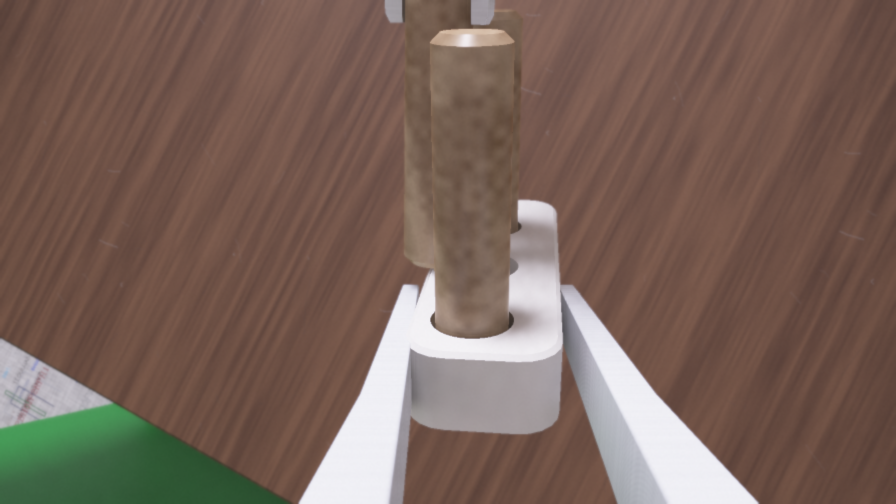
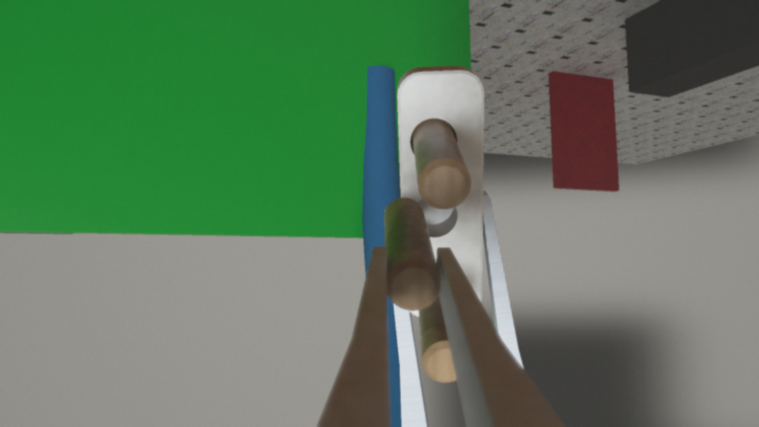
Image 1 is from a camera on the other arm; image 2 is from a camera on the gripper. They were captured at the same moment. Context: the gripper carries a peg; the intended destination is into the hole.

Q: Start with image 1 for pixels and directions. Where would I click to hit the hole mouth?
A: (482, 265)

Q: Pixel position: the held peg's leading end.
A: (434, 260)

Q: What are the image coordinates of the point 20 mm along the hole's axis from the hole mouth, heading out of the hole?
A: (483, 184)

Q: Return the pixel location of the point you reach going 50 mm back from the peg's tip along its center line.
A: (438, 45)

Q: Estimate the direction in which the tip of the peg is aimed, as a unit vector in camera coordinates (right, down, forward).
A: [-0.02, 0.95, 0.31]

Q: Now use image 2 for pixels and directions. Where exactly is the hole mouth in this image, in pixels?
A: (434, 216)

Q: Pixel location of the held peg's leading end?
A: (404, 215)

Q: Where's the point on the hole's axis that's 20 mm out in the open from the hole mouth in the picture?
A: (438, 235)

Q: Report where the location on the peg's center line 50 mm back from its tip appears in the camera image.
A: (410, 261)

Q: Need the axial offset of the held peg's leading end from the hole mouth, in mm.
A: 0.5 mm

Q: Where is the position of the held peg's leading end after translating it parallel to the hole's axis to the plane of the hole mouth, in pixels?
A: (404, 215)

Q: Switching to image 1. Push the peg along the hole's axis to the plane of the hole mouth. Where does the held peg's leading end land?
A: (435, 262)

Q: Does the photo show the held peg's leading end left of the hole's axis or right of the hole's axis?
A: Left

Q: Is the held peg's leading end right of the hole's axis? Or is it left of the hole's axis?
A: Left

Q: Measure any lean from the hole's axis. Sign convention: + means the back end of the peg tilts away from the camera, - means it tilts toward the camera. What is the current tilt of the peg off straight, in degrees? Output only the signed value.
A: +3.2

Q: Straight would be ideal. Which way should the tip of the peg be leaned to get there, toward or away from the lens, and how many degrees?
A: Away from the lens, 3.2°

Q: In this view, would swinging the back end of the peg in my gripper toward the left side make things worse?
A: No

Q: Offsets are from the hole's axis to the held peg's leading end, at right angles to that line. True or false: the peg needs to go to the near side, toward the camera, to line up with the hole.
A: True

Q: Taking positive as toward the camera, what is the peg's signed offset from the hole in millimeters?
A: -2.1 mm
